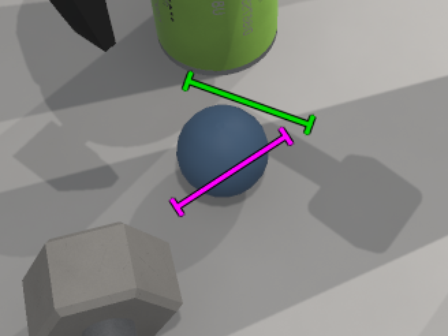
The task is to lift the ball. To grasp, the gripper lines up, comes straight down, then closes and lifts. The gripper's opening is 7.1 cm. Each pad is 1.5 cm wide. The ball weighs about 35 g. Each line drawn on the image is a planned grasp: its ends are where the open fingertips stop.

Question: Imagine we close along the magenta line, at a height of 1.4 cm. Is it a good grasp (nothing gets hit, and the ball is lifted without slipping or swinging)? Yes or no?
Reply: Yes
